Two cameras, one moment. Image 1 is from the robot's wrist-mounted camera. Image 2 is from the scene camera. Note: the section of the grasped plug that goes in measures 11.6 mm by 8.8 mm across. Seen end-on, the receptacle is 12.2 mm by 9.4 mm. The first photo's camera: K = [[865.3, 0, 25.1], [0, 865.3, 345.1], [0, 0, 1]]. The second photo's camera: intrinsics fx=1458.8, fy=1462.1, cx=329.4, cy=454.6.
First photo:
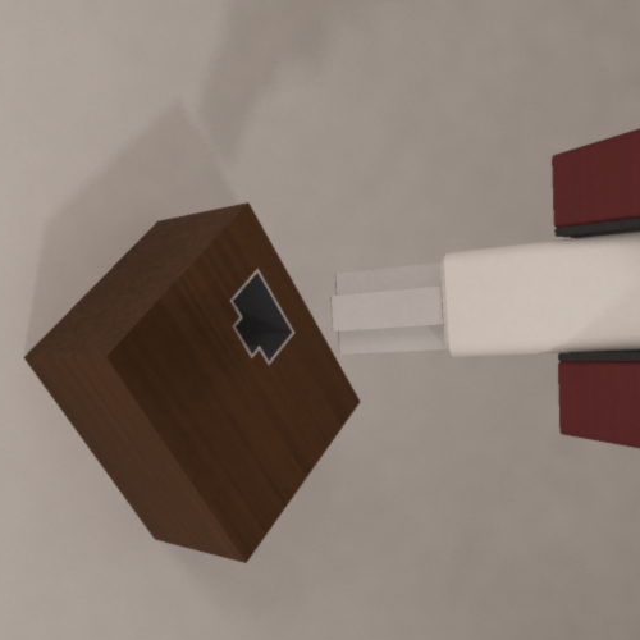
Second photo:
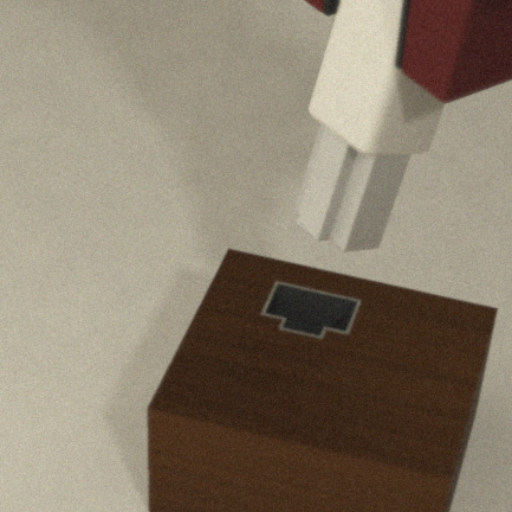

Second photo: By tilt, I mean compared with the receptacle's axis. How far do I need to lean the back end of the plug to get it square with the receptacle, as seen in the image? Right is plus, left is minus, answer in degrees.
-11°

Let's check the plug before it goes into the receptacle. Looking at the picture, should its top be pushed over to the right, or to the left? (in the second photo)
Left

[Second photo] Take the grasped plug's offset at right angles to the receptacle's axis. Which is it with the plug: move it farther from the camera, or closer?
Move it closer to the camera, 1.8 mm.

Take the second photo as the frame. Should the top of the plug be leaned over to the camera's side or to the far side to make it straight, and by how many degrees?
To the camera's side, 12 degrees.

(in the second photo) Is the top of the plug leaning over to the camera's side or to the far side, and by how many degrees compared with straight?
To the far side, 12 degrees.

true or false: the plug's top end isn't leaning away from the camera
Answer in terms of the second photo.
false

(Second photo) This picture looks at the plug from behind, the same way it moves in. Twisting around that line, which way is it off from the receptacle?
Clockwise.

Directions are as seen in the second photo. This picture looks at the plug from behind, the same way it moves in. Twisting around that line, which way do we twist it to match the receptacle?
Counterclockwise.

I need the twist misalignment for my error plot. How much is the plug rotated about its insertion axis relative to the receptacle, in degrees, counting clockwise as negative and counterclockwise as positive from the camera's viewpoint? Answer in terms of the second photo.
-39°

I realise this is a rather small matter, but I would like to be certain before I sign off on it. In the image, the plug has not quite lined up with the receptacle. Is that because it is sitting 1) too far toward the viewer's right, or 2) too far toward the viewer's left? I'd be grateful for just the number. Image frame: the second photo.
1

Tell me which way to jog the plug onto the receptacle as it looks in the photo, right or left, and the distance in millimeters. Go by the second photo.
Left, 2.4 millimeters

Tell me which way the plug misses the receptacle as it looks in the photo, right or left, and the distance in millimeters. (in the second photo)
Right, 2.4 millimeters
